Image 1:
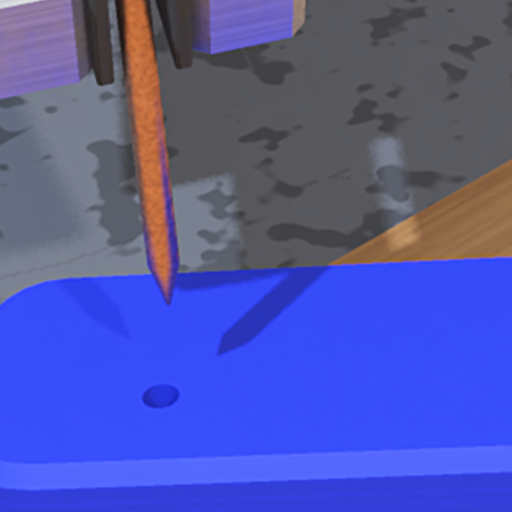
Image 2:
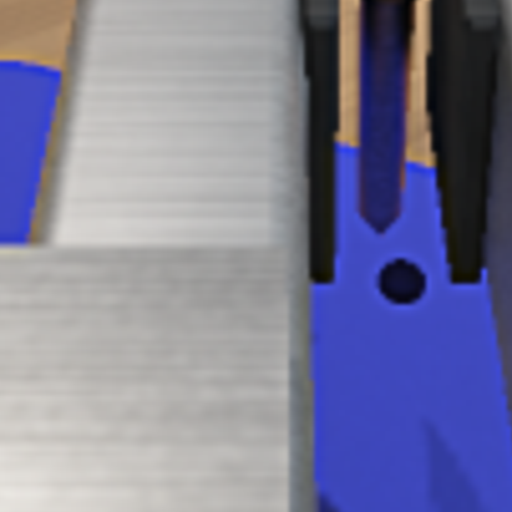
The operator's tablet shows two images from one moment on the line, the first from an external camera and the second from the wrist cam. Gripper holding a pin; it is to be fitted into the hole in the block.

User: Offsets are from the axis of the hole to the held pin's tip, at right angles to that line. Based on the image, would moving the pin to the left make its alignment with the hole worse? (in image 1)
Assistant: No
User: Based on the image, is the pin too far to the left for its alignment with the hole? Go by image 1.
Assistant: No
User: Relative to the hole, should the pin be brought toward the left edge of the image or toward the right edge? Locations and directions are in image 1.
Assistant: It should be brought toward the left edge.
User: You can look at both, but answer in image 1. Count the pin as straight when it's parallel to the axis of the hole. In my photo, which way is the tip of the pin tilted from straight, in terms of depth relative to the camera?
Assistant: Toward the camera
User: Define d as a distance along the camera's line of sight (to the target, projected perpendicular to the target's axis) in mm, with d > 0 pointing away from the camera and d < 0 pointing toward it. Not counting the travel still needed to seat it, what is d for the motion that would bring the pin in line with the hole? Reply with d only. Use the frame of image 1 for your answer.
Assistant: -1.3
